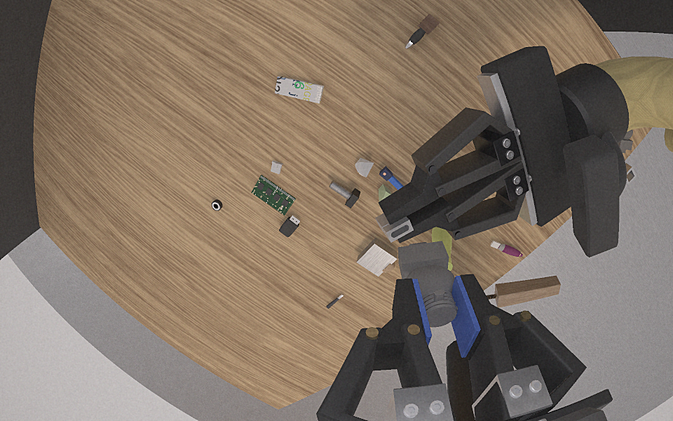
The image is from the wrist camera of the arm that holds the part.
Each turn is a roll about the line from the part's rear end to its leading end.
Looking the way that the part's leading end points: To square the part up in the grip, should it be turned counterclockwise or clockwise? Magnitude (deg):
clockwise, 7 degrees
